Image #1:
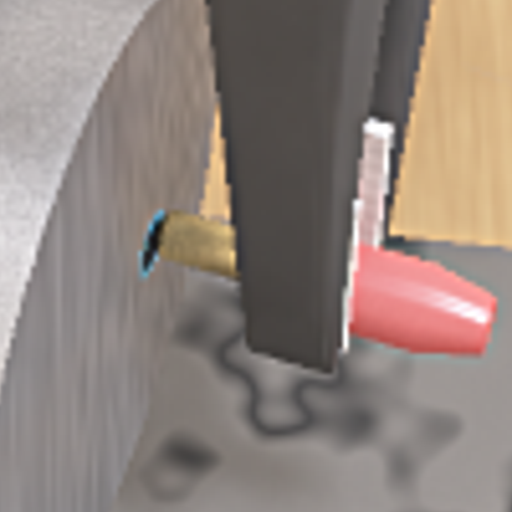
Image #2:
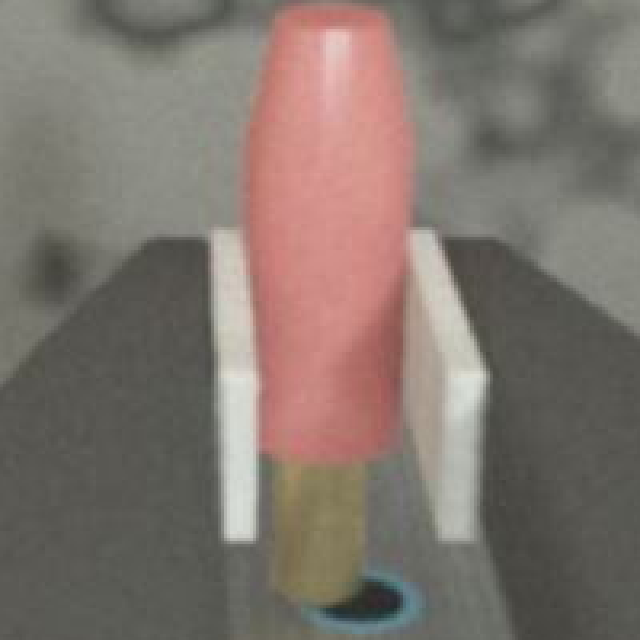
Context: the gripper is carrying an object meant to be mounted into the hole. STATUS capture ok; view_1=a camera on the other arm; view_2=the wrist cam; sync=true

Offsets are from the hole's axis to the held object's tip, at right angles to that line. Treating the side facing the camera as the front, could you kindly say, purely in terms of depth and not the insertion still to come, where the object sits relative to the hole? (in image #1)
Behind it
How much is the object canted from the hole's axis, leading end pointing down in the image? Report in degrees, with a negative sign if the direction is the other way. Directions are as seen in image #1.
0
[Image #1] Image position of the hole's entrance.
[151, 244]
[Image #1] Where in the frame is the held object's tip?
[160, 231]
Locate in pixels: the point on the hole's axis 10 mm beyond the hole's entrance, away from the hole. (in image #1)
[241, 270]
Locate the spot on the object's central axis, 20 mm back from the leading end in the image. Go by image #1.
[340, 283]
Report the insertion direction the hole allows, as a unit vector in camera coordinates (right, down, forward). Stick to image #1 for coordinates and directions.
[-0.93, -0.22, 0.29]
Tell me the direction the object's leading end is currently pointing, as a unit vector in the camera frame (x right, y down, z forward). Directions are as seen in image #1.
[-0.93, -0.22, 0.29]
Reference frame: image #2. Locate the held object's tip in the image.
[317, 593]
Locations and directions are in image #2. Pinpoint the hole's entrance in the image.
[358, 599]
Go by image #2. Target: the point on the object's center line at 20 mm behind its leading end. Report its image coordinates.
[325, 287]
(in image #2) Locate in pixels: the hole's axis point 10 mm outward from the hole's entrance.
[363, 450]
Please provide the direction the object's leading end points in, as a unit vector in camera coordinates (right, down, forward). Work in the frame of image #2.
[0.00, 0.94, 0.33]
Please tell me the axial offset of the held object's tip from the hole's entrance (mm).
0.2
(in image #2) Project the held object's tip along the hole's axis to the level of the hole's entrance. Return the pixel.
[317, 595]
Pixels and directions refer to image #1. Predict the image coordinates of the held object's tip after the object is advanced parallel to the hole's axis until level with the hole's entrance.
[159, 231]
